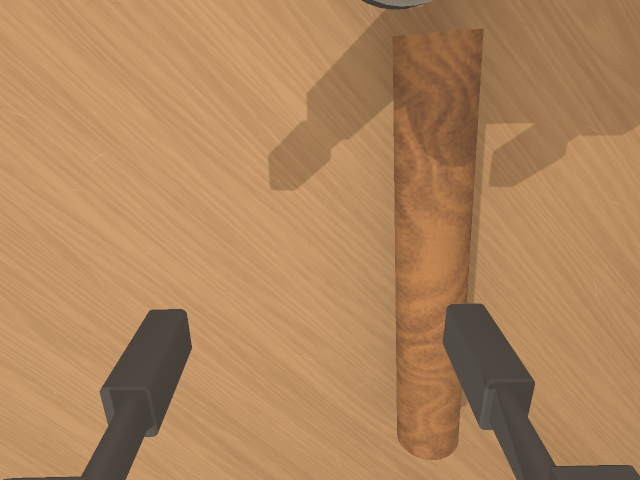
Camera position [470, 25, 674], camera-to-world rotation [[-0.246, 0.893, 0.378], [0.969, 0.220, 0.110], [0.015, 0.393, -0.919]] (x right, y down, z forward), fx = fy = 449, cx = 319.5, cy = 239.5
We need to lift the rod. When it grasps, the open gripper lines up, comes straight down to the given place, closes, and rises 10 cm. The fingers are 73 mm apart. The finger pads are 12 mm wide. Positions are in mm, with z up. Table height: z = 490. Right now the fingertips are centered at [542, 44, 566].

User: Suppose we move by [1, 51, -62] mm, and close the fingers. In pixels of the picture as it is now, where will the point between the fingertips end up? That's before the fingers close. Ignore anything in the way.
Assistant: [430, 269]

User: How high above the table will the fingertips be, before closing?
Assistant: 14 mm

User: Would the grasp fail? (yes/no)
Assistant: no

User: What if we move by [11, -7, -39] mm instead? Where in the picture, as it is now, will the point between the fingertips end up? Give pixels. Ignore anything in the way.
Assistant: [291, 288]

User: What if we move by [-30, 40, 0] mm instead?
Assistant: [485, 266]

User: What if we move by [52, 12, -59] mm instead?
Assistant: [313, 352]

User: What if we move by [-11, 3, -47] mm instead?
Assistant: [331, 233]
